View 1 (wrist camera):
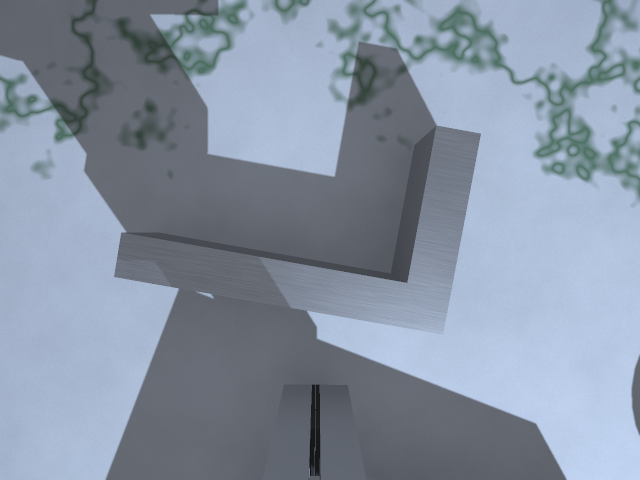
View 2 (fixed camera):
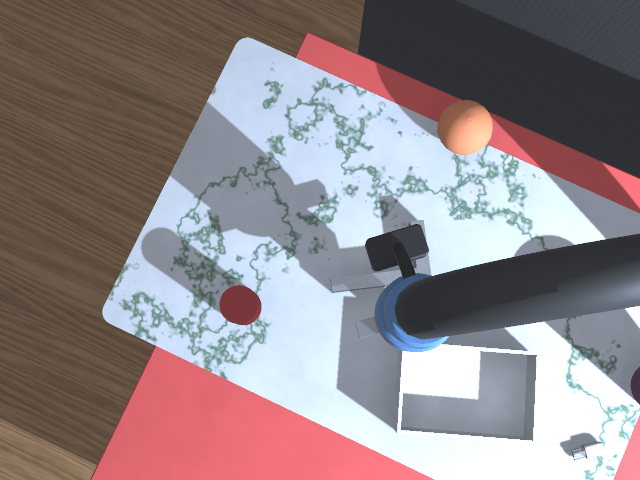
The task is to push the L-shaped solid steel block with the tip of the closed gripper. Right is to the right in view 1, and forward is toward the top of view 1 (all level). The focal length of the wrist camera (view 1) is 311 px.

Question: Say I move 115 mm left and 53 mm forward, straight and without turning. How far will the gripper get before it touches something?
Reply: All the way
